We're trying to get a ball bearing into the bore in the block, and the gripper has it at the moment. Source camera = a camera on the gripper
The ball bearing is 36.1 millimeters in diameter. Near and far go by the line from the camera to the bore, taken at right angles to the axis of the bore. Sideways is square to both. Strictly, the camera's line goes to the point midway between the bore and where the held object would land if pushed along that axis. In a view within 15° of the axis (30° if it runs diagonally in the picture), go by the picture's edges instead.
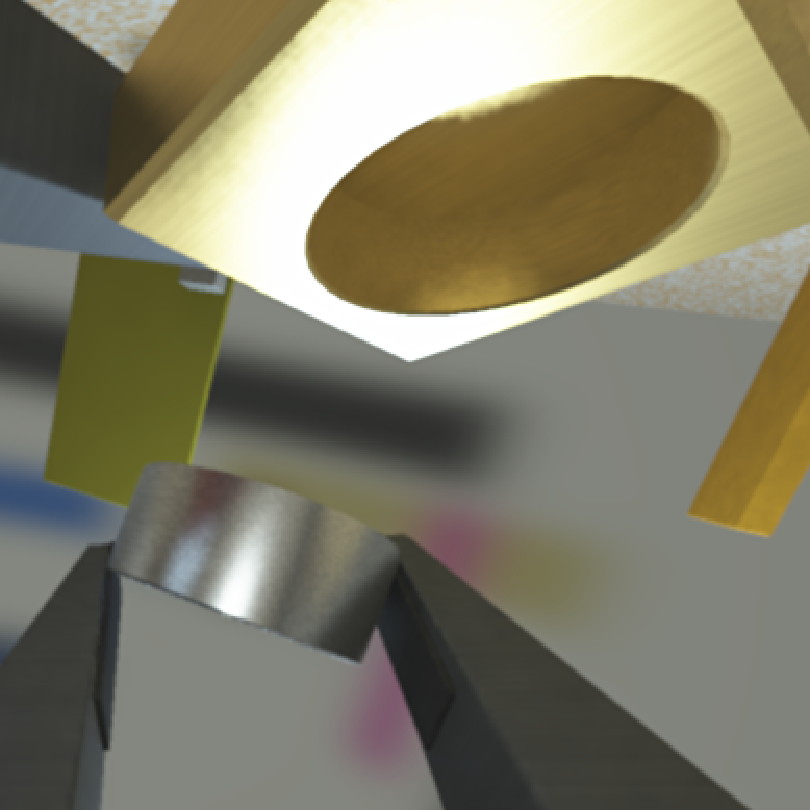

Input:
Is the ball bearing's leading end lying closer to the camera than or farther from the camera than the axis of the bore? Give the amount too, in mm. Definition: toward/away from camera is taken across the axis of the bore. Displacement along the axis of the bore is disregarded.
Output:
12.1 mm farther

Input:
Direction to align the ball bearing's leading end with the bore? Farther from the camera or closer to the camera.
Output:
Closer

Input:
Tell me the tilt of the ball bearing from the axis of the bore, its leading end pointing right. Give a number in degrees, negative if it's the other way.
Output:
16
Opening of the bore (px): (482, 232)
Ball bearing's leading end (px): (264, 515)
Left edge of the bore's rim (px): (308, 253)
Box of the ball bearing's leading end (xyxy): [143, 462, 400, 562]
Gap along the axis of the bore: 29.9 mm
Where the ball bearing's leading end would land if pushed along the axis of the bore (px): (279, 308)
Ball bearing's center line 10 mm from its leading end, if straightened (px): (259, 587)
